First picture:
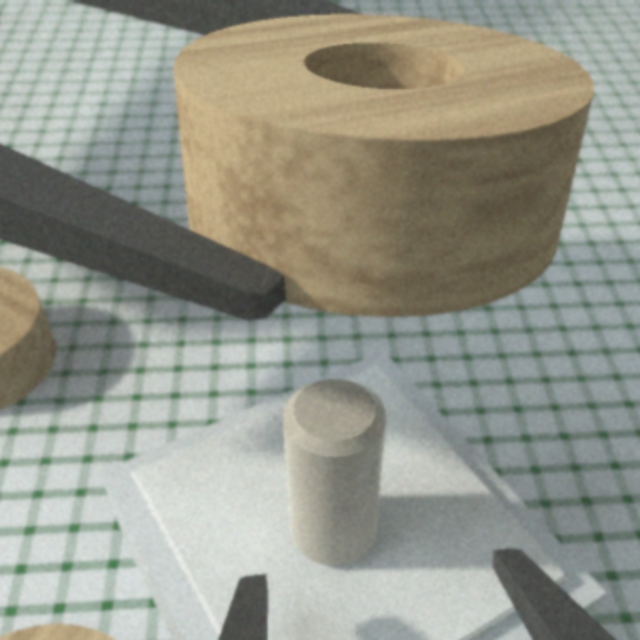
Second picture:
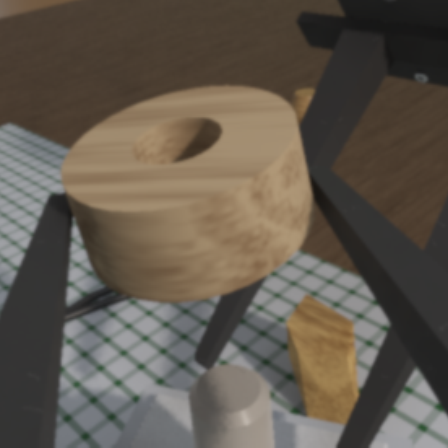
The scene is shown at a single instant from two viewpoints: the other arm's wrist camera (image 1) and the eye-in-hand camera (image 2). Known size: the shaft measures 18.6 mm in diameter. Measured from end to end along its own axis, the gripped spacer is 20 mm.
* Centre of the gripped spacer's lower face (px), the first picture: (373, 220)
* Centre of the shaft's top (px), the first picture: (334, 408)
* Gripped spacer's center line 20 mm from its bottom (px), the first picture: (383, 67)
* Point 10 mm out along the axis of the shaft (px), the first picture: (335, 369)
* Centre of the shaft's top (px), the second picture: (228, 387)
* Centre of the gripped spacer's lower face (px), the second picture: (199, 220)
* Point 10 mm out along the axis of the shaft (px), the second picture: (224, 350)
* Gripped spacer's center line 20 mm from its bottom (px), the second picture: (177, 141)
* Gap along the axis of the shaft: 40 mm
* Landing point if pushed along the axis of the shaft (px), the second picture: (215, 374)
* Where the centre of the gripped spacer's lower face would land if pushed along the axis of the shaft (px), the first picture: (363, 411)

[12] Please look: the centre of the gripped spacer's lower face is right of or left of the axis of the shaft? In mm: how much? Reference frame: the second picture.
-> Left, 3 mm

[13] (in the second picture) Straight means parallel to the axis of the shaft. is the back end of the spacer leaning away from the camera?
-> no

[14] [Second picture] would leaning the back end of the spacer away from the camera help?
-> yes

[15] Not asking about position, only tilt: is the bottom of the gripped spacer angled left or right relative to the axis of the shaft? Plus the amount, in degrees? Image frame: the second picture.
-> Right, 8°

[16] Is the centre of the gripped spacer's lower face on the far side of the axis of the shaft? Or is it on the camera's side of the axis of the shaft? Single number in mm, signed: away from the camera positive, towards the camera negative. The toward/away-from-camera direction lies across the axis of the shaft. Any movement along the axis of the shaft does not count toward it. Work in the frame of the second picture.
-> +4
